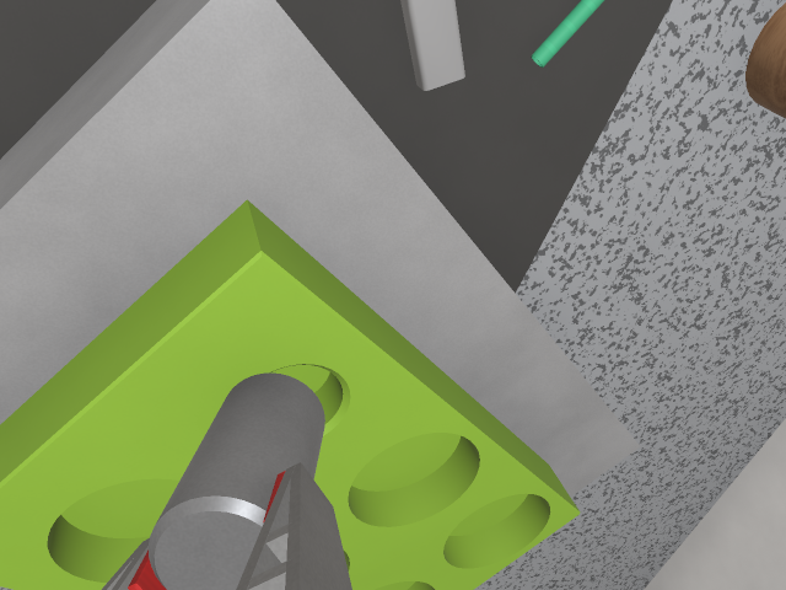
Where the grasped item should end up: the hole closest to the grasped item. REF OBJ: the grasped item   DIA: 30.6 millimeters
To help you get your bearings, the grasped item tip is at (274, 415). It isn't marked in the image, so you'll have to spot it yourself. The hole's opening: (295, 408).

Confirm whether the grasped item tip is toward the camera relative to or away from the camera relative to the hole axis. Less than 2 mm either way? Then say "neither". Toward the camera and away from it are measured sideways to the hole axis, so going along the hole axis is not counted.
toward

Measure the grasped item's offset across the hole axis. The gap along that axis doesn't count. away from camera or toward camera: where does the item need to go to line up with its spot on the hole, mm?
away from camera, 5.3 mm

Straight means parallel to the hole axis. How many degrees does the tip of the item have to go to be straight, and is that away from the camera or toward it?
19°, toward the camera

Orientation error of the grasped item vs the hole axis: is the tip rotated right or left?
right

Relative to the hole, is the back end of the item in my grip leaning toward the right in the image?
No

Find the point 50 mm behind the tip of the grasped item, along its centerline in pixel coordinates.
(230, 534)

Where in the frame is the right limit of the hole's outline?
(344, 394)

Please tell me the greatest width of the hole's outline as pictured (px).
104 px

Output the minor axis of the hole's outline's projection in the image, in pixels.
70 px

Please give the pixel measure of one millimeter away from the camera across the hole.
2.2

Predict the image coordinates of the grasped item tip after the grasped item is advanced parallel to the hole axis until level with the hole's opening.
(271, 401)

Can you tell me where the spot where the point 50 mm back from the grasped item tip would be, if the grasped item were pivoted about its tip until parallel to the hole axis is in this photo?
(308, 570)
